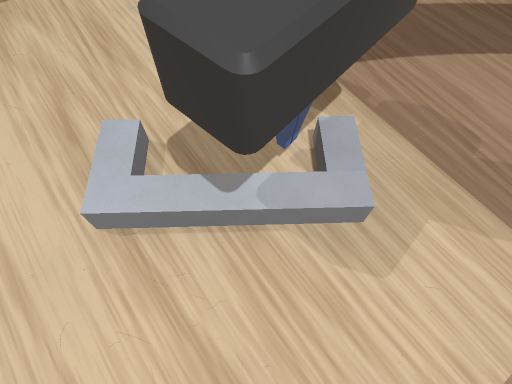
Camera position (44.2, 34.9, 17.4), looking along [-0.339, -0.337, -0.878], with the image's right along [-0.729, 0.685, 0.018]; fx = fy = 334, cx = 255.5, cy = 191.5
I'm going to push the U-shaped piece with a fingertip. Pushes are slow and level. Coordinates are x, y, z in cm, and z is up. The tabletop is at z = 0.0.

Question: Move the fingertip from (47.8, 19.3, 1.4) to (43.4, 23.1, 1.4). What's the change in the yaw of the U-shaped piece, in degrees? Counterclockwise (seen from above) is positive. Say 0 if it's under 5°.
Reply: 0
